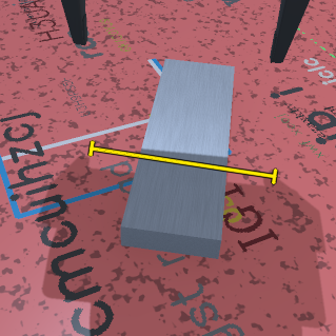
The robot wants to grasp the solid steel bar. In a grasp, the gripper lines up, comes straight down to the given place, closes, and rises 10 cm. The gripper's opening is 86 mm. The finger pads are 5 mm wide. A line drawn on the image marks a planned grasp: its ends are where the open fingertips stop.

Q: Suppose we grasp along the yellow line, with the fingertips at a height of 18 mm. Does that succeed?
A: No.
